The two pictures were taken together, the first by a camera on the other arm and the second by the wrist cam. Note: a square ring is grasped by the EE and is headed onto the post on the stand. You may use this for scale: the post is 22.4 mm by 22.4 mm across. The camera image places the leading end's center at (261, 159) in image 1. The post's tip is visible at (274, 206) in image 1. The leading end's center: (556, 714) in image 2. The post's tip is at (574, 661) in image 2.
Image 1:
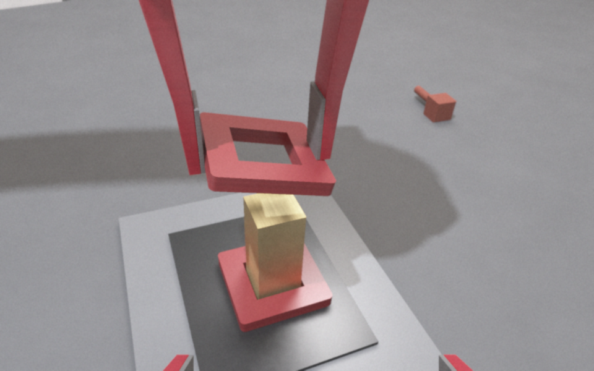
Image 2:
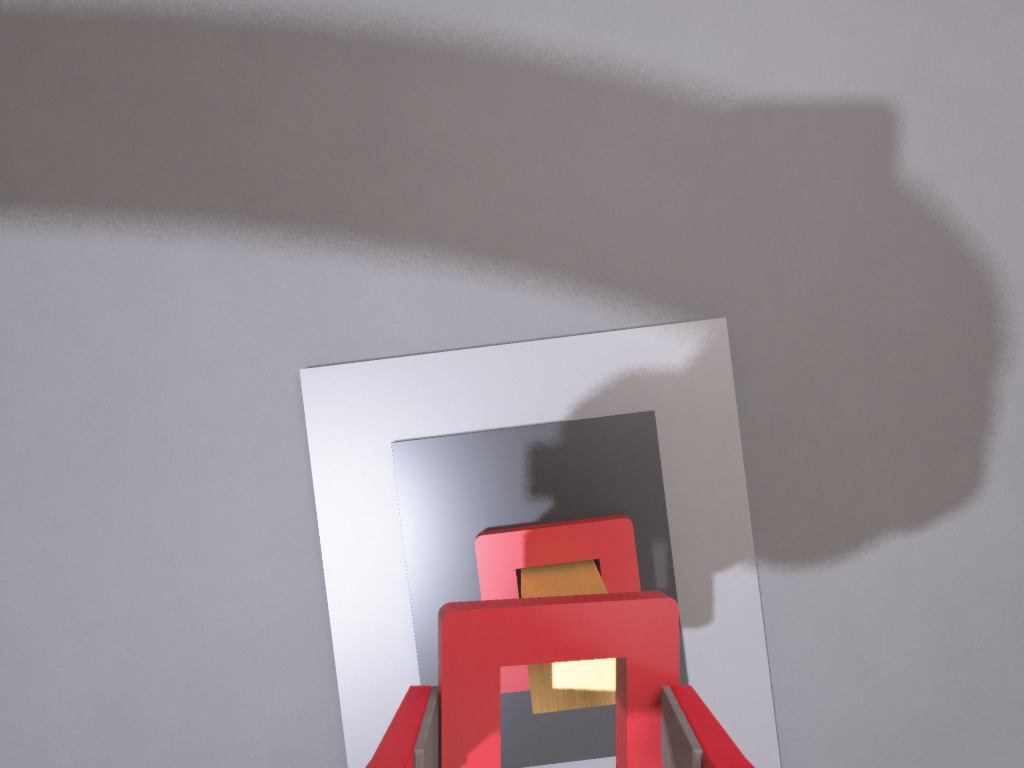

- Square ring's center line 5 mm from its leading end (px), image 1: (263, 148)
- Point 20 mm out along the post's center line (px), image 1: (274, 171)
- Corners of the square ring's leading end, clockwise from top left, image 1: (197, 125), (300, 134), (332, 197), (208, 191)
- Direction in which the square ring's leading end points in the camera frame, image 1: [-0.24, 0.80, 0.54]
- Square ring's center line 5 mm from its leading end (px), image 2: (562, 724)
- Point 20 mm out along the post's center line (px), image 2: (581, 695)
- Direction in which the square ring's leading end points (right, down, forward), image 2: [-0.21, 0.02, 0.98]
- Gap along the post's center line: 28 mm
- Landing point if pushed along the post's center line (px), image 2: (550, 665)
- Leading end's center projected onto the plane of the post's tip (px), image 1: (261, 209)
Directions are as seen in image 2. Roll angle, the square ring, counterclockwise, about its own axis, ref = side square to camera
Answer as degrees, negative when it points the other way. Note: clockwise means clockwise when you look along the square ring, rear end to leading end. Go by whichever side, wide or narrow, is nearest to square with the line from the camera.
-33
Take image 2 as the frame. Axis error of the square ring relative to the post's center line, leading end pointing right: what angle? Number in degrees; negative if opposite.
-12
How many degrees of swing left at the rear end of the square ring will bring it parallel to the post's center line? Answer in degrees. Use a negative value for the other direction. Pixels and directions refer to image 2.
12
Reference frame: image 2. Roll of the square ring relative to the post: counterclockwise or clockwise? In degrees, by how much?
Clockwise, 7°
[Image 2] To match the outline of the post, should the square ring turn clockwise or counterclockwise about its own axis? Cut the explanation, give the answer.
Counterclockwise
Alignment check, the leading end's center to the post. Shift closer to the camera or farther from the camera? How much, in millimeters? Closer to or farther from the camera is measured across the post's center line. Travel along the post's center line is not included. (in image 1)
Farther, 2 mm
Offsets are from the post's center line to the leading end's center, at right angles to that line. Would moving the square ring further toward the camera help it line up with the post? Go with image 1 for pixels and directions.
No
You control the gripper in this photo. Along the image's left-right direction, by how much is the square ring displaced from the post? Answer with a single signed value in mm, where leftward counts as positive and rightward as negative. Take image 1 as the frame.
+5 mm
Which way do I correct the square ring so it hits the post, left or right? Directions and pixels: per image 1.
right
